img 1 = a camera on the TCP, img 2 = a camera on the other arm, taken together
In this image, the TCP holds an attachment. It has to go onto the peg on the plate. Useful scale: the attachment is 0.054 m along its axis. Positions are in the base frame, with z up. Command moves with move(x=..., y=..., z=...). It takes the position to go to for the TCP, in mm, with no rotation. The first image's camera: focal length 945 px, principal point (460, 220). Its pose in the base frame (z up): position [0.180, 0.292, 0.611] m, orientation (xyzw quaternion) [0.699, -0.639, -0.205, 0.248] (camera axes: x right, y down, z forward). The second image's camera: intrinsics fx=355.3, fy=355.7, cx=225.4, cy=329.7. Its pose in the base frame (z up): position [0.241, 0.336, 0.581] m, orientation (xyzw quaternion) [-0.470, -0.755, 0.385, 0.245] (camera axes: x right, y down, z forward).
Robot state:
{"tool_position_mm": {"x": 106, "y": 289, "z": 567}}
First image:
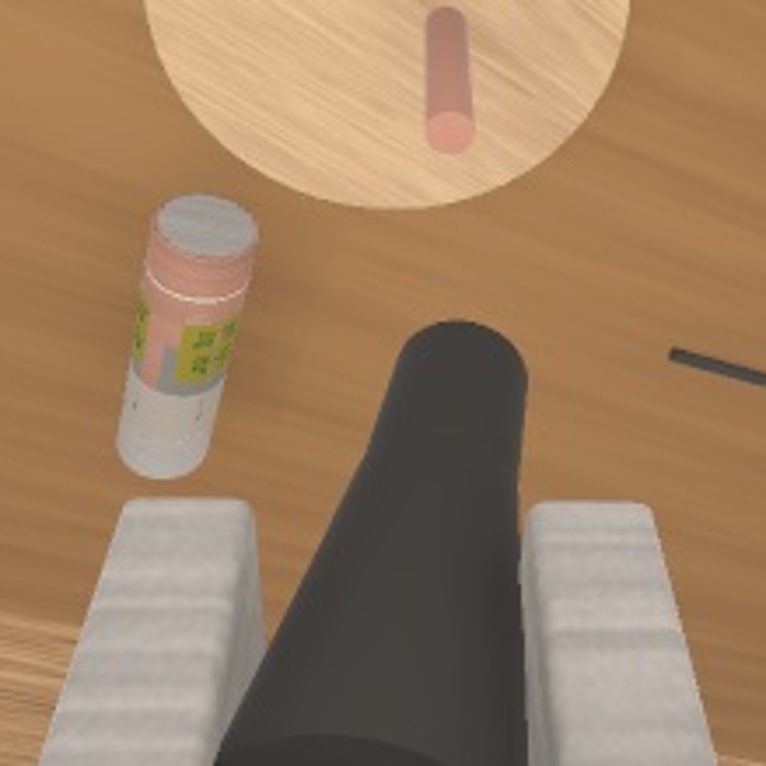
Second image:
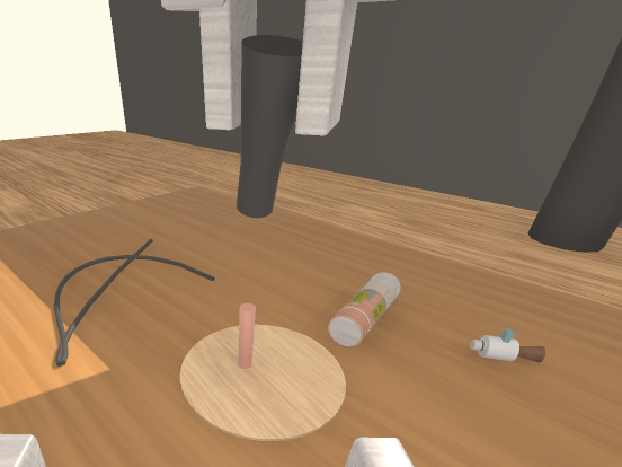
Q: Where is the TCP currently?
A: {"x": 106, "y": 289, "z": 567}
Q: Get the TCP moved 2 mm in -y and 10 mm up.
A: move(x=106, y=287, z=577)
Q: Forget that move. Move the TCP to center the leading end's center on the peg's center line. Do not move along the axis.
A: move(x=109, y=290, z=567)
